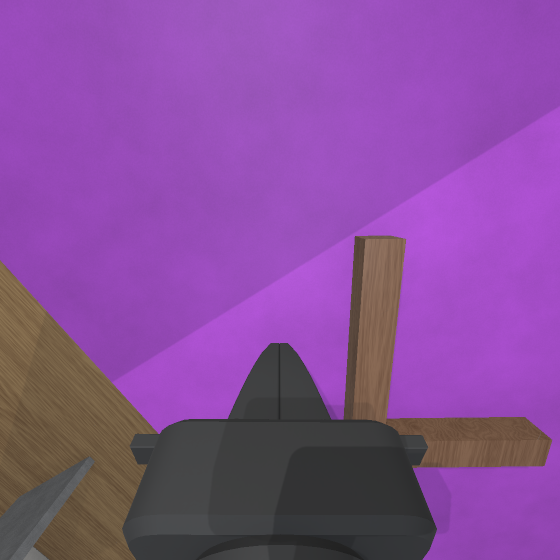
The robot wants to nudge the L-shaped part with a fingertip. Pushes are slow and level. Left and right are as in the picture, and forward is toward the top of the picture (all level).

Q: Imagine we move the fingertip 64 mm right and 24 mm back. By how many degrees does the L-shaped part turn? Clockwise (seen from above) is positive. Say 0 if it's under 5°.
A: 0

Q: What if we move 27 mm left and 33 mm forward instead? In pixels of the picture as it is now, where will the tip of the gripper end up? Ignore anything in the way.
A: (234, 299)

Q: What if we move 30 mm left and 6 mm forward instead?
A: (231, 338)

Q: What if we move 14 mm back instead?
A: (279, 367)
